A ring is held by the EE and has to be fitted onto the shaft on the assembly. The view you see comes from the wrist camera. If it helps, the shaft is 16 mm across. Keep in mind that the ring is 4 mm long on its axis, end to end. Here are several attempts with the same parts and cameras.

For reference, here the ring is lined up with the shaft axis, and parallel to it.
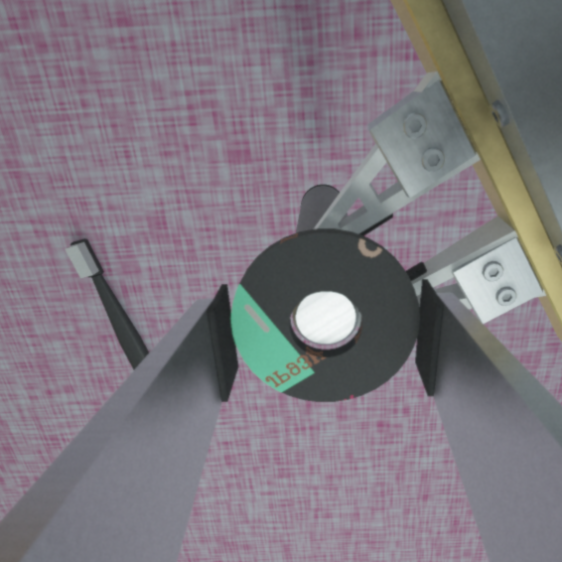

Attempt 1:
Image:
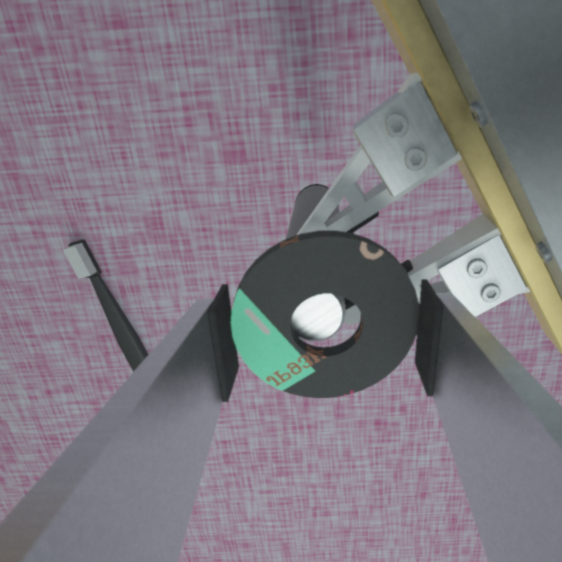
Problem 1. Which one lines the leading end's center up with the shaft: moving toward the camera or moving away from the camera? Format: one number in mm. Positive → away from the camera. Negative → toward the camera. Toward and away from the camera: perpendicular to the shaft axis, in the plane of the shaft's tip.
0.5
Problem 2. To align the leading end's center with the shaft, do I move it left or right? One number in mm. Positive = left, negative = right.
3.1
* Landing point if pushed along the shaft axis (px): [325, 313]
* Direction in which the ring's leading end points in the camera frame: [-0.09, -0.54, 0.84]

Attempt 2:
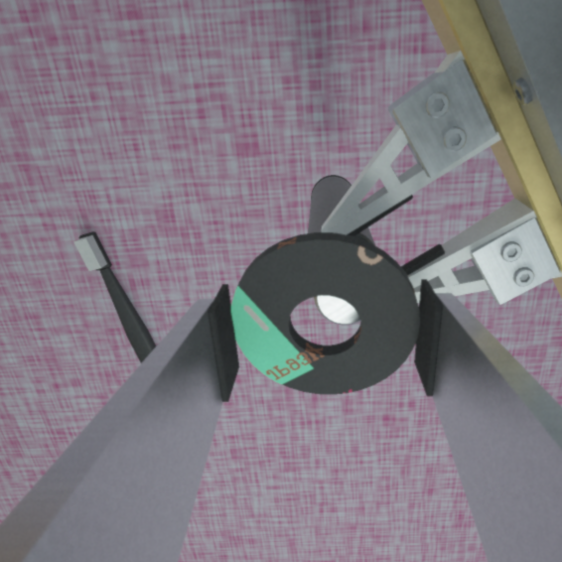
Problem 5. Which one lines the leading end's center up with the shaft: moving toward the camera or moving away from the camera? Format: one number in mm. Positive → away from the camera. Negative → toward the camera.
-3.1
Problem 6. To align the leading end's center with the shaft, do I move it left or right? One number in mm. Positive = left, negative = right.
-5.4
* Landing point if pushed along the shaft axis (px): [325, 310]
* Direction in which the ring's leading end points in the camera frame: [0.04, -0.59, 0.80]
